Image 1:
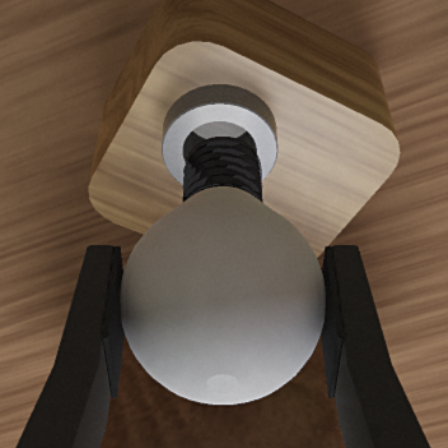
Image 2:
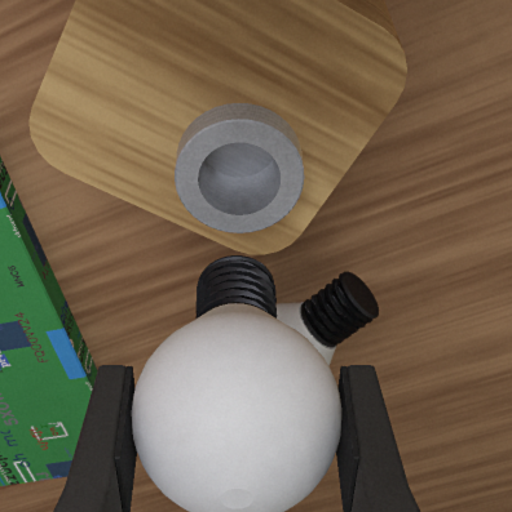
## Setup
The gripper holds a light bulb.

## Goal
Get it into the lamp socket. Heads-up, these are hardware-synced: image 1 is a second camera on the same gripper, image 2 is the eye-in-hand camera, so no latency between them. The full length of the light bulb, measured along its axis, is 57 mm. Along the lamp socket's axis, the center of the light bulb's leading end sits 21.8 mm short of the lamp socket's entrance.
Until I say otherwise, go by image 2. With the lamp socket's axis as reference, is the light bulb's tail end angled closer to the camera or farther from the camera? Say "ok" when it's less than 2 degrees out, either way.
ok

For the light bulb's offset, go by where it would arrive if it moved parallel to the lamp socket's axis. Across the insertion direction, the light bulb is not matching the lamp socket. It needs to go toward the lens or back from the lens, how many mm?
Toward the lens, 12.9 mm.

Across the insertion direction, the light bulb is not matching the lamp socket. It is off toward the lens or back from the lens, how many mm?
Back from the lens, 12.9 mm.

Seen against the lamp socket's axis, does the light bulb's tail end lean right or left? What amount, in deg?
0 degrees
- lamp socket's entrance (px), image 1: (219, 152)
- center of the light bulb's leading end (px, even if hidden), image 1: (222, 165)
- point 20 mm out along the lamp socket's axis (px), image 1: (219, 205)
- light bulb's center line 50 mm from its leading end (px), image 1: (222, 349)
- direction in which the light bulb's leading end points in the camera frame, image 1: [0.00, -0.69, 0.73]
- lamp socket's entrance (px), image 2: (239, 180)
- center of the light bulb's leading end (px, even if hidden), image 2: (236, 285)
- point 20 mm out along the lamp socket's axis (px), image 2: (239, 230)
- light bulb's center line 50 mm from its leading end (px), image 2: (236, 464)
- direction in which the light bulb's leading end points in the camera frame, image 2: [0.00, -0.66, 0.75]
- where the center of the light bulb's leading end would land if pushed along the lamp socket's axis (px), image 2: (236, 228)
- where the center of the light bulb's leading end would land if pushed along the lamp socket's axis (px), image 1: (222, 108)
